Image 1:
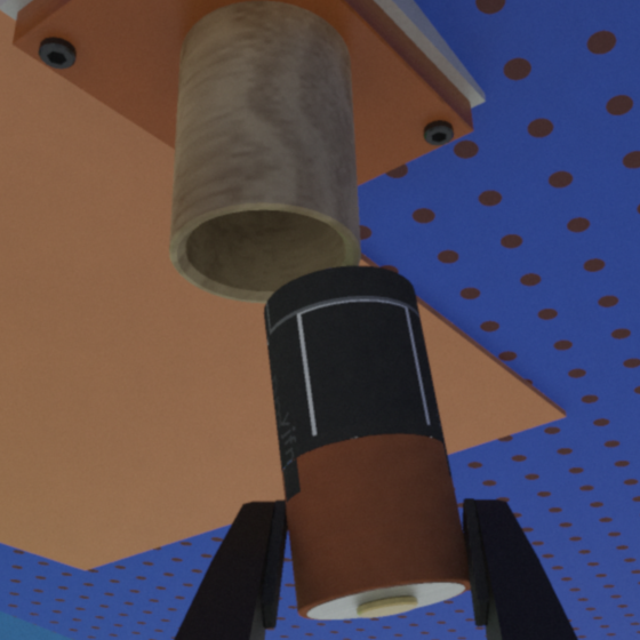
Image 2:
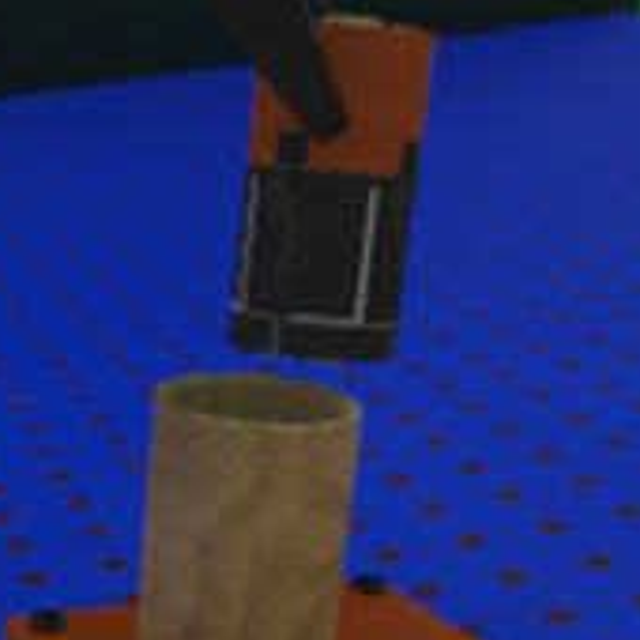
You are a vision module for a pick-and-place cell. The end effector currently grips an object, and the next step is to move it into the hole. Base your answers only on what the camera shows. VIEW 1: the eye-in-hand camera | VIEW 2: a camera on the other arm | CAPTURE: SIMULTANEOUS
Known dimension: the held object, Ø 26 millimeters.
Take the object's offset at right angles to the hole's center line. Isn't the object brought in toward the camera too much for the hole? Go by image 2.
No
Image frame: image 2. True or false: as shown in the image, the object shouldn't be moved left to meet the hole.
False
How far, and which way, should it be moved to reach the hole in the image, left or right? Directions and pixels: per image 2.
7 mm left
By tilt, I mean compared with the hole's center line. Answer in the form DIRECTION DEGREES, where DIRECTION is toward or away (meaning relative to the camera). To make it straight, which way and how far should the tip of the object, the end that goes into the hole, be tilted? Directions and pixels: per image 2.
away 6
